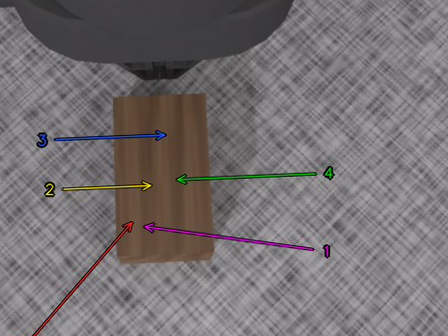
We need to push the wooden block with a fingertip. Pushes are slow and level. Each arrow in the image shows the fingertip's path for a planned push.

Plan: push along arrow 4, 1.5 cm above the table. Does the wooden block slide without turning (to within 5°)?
Yes.
